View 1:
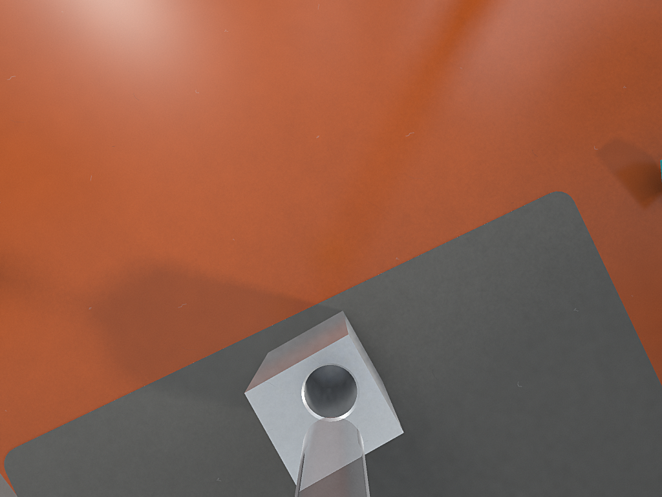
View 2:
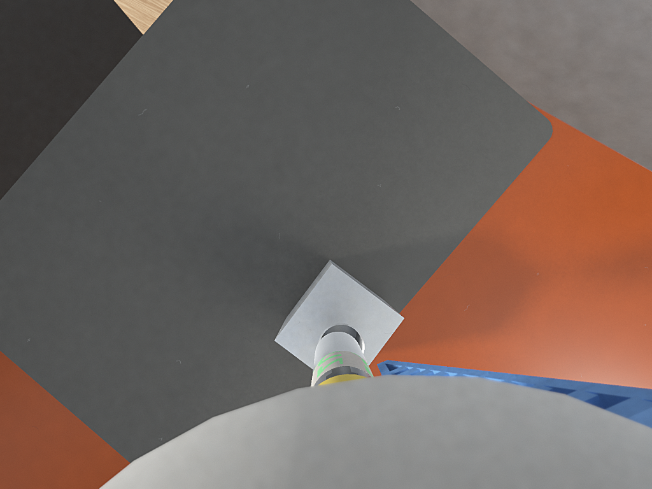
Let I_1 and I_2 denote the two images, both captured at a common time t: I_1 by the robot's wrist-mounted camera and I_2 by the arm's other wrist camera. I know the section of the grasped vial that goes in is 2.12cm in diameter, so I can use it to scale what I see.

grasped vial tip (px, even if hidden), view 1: (333, 444)
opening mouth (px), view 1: (330, 392)
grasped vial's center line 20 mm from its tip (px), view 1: (332, 484)
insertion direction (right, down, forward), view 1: [0.00, 0.00, 1.00]
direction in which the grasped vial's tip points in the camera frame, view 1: [0.02, -0.06, 1.00]
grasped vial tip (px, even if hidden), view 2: (338, 354)
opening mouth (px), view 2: (341, 346)
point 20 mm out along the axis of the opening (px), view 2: (343, 357)
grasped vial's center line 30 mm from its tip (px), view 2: (341, 373)
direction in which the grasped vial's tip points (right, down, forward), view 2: [0.00, 0.06, 1.00]
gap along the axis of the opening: 3.14 cm
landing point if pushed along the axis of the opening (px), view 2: (335, 337)
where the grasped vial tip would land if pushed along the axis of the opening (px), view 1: (332, 406)
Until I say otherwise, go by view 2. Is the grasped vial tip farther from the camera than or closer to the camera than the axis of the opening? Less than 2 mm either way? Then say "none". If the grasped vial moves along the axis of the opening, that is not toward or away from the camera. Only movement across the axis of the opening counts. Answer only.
closer
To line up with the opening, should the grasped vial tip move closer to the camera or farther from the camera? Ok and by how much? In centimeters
farther, 0.56 cm
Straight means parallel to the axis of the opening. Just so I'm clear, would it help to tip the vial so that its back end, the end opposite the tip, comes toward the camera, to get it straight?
No
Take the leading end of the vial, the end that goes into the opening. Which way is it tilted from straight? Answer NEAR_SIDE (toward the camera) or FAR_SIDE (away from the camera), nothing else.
FAR_SIDE
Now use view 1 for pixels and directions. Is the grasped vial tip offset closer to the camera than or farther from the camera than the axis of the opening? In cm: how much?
farther, 0.60 cm
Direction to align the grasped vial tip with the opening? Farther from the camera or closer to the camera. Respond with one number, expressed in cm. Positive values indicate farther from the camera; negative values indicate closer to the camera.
-0.60
